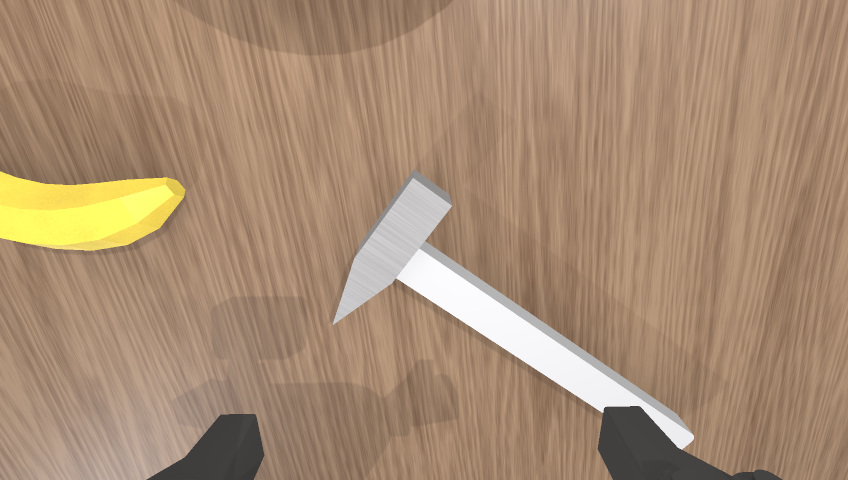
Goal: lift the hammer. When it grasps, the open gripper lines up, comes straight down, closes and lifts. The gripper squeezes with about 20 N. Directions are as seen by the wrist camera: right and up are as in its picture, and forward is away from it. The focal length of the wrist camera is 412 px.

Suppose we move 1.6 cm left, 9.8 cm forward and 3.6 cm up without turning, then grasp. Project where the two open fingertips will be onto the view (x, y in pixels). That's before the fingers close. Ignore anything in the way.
(308, 264) and (481, 260)

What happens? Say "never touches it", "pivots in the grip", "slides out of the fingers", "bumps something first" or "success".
never touches it

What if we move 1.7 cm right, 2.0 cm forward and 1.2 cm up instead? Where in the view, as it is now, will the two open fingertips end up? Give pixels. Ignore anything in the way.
(345, 363) and (629, 357)

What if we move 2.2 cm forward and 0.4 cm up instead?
(290, 385) and (568, 379)
